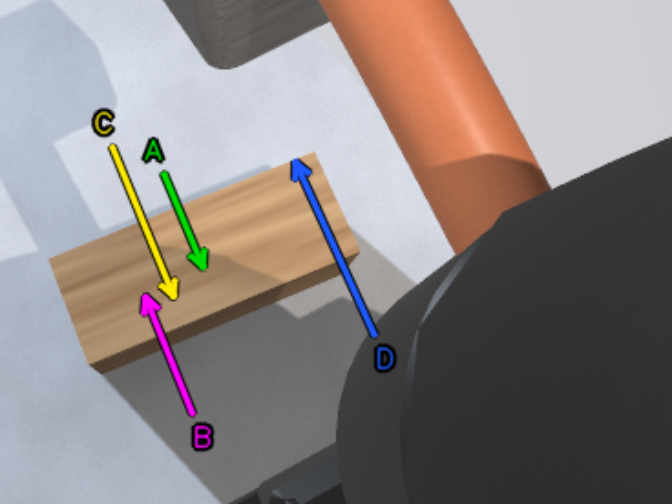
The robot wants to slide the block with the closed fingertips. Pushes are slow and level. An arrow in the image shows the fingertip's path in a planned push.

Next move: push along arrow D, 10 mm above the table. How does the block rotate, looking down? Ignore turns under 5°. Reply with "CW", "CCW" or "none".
CCW
